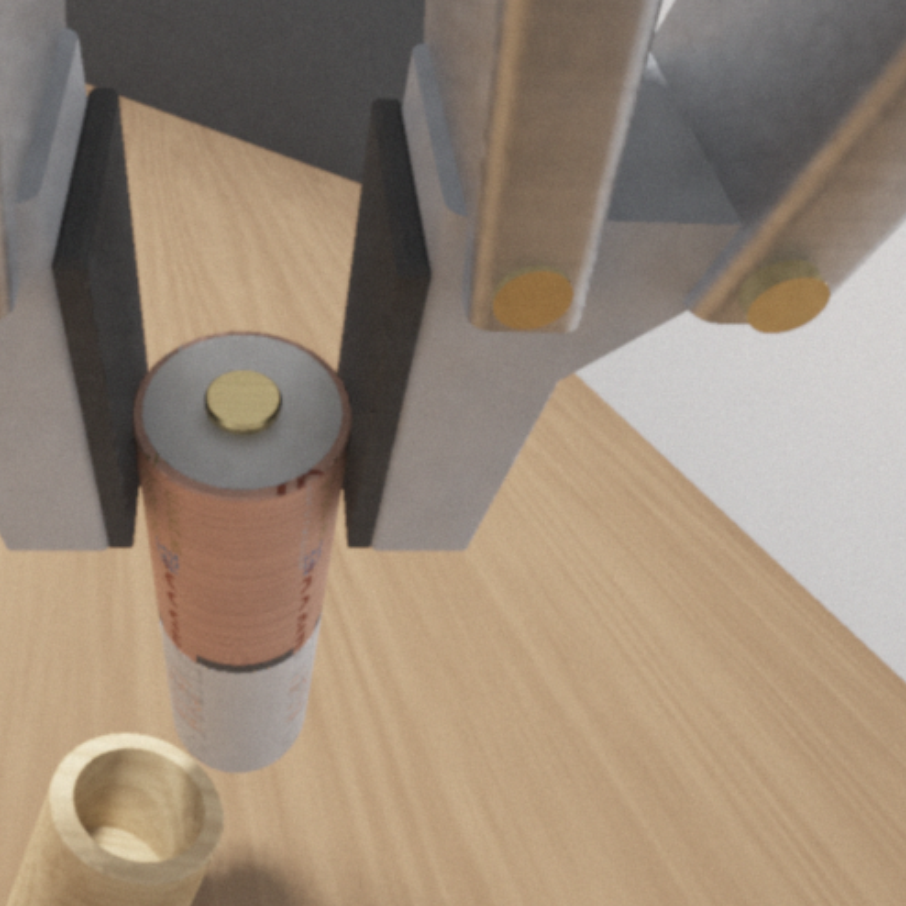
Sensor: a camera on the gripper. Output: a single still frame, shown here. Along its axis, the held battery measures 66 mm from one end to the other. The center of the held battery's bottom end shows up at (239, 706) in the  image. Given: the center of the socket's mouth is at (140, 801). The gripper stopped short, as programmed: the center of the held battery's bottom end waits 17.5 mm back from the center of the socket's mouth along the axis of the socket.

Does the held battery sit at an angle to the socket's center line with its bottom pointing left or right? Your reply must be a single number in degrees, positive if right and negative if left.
10
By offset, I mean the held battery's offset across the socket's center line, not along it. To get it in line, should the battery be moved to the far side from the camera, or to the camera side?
To the camera side, 5.4 mm.
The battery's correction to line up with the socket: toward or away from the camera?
Toward
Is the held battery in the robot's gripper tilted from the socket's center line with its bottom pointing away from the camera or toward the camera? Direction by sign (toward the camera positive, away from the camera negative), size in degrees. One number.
-30
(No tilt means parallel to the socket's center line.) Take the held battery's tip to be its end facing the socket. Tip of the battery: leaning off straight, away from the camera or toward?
Away
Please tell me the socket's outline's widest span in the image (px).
136 px
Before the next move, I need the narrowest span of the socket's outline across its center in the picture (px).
109 px
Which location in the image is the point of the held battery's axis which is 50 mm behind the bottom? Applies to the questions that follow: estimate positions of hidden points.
(241, 506)
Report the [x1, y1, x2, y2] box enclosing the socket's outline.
[72, 747, 204, 861]
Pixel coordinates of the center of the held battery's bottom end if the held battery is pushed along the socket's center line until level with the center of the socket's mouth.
(199, 795)
